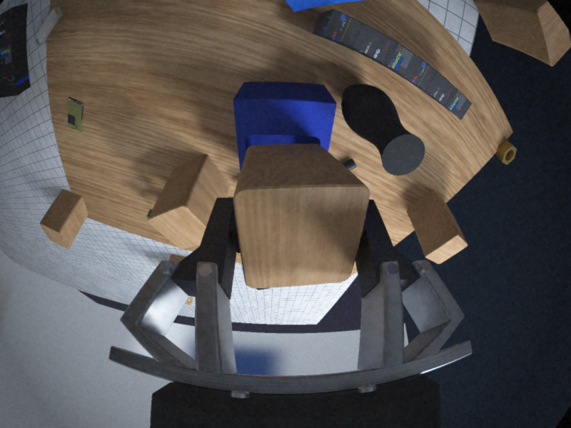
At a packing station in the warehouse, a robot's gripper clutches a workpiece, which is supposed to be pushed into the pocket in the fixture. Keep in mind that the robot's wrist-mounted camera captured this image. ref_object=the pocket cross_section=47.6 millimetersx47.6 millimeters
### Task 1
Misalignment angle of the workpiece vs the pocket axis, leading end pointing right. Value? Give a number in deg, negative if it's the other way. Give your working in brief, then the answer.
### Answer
Leading end at [285, 179]
50 mm back along its center line: [296, 220]
If it were straight, that would be at [286, 245]
The difference has a component of 9.4 px right
At about 2.2 px/mm, that's 9.4 / 2.2 = 4.3 mm
Its rear end leans asin(4.3 / 50) = 5° that way, so its leading end points left
Answer: -5
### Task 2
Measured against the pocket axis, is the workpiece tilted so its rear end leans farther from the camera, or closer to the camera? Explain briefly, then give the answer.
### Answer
If it were straight, the workpiece would be seen about 39° from end-on
It's seen about 21° from end-on
Its rear end leans 39 - 21 = 18° closer to the camera, so its leading end points farther from the camera
Answer: Closer
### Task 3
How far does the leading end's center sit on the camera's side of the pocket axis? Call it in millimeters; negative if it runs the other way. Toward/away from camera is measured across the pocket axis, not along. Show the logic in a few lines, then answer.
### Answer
Leading end at [285, 179], pocket at [282, 166]
Gap along the axis ≈ 13.8 mm
Pushed straight in, it lands at [284, 166]
Its miss has a component of 0.9 px farther from the camera
Scale that way ≈ 1.18 px/mm
Offset = 0.9 / 1.18 = 0.8 mm
Answer: -0.8
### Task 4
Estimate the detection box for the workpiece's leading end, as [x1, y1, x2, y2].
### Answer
[247, 144, 321, 211]
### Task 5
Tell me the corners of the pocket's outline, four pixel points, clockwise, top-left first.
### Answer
[244, 134], [321, 137], [312, 192], [249, 191]
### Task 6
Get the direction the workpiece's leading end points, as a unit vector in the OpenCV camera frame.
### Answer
[-0.06, -0.51, 0.86]
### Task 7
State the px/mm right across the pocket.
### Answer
1.5
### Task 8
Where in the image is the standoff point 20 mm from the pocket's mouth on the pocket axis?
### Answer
[282, 184]
